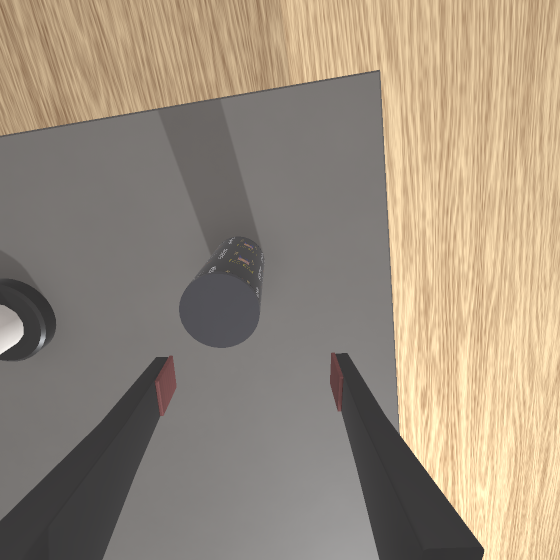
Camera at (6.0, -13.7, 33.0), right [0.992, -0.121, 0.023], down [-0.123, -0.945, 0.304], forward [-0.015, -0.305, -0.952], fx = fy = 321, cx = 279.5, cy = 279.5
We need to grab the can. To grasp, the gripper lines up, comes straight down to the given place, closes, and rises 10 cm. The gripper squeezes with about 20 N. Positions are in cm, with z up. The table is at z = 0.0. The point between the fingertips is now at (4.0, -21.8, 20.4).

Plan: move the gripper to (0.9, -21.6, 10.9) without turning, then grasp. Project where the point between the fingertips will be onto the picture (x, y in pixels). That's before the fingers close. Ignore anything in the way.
(217, 298)

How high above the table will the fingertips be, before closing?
10.9 cm

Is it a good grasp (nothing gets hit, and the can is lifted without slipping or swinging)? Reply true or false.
true

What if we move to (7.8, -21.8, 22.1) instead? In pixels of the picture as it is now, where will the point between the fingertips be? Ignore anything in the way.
(343, 383)

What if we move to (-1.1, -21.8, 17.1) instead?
(164, 346)

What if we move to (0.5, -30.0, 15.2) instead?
(223, 435)

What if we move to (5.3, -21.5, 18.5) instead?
(278, 339)

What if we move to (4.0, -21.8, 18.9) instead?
(254, 352)

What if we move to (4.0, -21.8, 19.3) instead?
(254, 356)

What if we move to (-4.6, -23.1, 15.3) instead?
(121, 357)

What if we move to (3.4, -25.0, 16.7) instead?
(254, 382)
